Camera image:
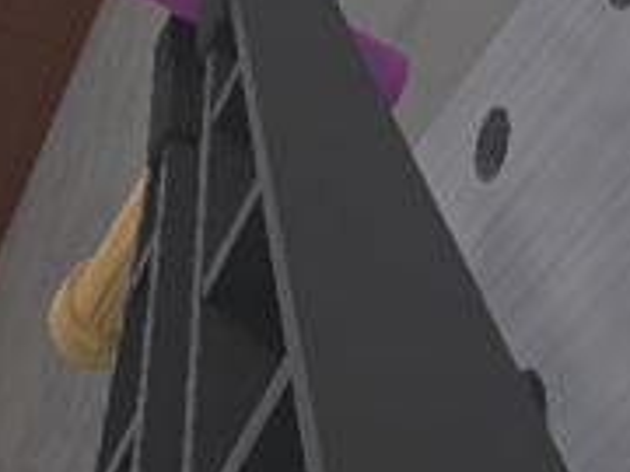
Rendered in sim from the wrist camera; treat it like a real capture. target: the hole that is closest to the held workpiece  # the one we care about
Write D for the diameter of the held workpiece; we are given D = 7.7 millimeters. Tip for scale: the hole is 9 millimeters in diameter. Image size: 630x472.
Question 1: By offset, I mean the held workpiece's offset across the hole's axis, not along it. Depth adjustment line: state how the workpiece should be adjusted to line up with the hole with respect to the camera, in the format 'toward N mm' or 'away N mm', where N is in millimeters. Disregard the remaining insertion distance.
away 6.5 mm
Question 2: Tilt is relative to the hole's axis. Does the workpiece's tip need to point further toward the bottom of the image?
No
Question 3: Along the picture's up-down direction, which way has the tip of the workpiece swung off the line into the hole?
Downward
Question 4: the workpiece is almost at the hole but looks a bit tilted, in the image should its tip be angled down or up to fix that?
its tip should be angled up.
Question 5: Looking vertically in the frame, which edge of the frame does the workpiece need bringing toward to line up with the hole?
The bottom edge
